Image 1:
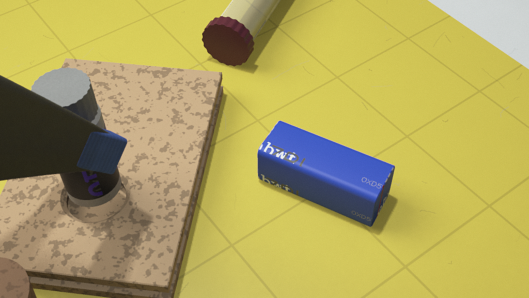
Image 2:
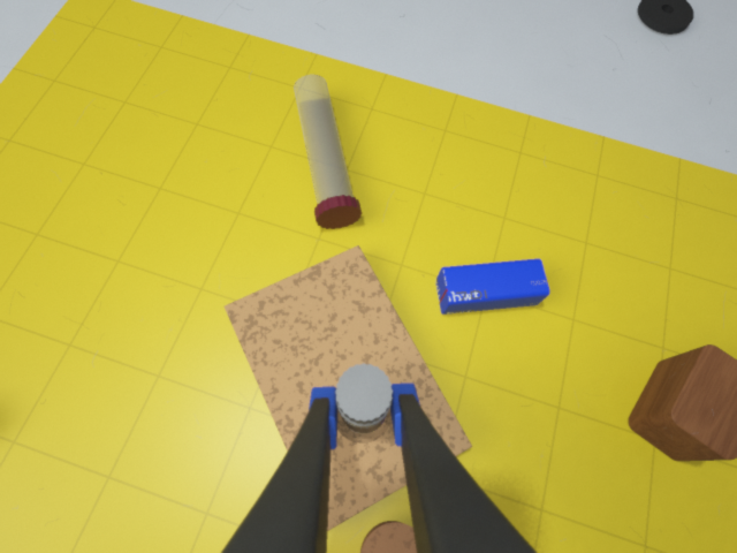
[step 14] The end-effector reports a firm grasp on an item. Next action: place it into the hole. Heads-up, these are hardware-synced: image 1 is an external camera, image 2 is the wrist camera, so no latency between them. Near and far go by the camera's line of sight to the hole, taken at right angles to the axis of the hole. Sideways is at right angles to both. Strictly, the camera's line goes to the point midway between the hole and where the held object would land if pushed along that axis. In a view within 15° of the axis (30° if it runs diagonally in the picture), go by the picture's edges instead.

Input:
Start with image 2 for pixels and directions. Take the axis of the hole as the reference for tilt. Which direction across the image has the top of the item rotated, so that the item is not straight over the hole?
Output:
Left
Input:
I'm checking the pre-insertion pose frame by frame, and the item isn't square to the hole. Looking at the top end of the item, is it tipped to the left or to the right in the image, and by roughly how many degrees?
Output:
To the left, about 2°
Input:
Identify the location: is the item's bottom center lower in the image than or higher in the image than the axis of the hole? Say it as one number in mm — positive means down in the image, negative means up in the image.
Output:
-1
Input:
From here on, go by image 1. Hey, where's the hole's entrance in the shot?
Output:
x=95, y=194
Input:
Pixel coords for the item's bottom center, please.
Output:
x=95, y=188
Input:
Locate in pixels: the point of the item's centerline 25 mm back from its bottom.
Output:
x=80, y=146
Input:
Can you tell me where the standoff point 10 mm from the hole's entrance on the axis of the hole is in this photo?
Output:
x=90, y=178
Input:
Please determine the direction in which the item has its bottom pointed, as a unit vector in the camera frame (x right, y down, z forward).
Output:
[0.03, 0.67, 0.74]
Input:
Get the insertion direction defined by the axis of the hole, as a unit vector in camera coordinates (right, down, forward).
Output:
[0.00, 0.65, 0.76]
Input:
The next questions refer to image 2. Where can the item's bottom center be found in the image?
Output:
x=363, y=409
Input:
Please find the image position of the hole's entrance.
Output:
x=362, y=411
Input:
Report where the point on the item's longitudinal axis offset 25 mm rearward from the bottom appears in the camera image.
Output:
x=363, y=402
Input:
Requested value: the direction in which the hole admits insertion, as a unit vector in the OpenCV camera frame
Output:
[-0.05, 0.37, 0.93]
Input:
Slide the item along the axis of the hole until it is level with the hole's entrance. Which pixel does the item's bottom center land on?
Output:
x=363, y=410
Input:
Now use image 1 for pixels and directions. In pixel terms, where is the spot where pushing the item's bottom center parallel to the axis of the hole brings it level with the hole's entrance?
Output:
x=97, y=194
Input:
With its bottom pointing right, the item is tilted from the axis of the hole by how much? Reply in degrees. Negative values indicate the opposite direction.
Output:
1
